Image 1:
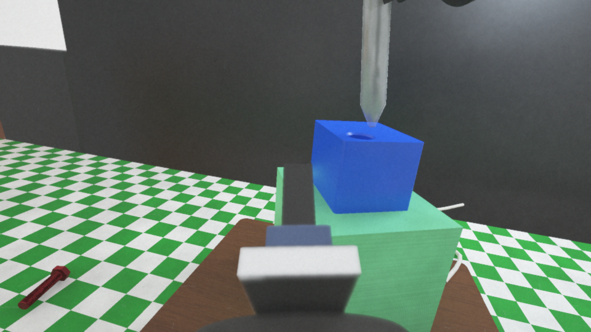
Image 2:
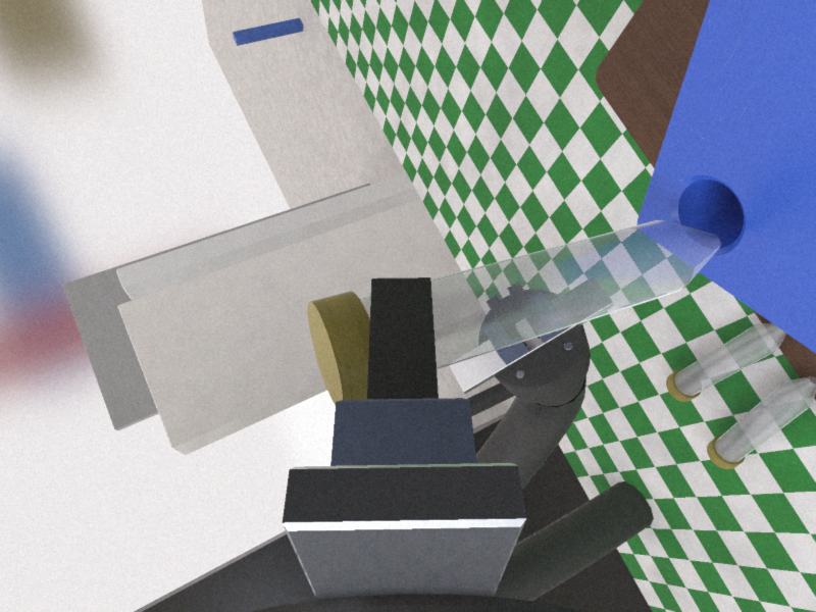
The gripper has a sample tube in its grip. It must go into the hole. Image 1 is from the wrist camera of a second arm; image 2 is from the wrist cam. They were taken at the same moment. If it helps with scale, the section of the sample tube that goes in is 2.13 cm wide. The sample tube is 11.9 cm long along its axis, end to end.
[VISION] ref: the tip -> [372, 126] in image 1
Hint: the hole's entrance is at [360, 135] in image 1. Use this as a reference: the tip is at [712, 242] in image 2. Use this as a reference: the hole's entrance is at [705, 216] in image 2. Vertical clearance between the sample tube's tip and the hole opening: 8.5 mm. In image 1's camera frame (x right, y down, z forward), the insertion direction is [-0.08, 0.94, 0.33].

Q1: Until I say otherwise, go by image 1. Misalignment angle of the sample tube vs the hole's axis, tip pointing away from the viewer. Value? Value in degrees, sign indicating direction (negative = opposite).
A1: -1
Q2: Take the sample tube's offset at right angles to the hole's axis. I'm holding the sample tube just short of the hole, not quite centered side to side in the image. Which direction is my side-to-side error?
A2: Rightward.
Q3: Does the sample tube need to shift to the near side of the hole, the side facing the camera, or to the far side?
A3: near
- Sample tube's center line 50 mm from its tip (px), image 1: [374, 66]
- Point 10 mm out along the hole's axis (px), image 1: [362, 124]
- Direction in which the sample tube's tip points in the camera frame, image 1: [0.03, 0.96, 0.29]
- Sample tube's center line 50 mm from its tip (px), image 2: [574, 283]
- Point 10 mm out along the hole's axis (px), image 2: [682, 226]
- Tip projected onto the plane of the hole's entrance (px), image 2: [732, 233]
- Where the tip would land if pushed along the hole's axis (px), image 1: [370, 136]
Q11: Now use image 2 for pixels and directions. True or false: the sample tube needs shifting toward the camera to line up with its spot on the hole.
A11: False
